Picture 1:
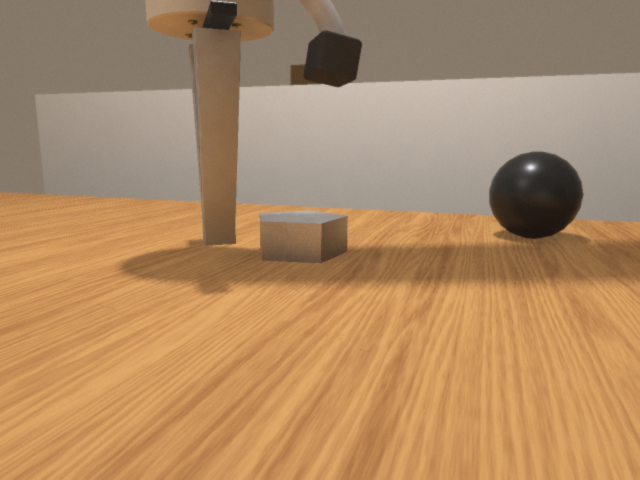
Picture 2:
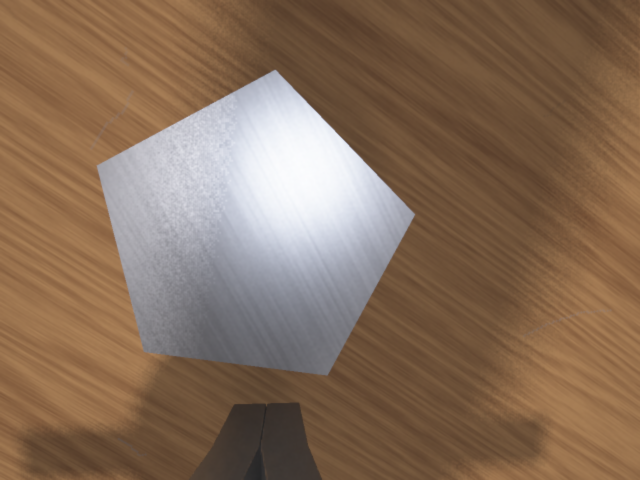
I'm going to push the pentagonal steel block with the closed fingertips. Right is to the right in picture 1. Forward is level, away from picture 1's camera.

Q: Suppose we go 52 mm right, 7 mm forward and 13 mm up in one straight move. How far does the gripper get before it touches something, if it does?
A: About 16 mm
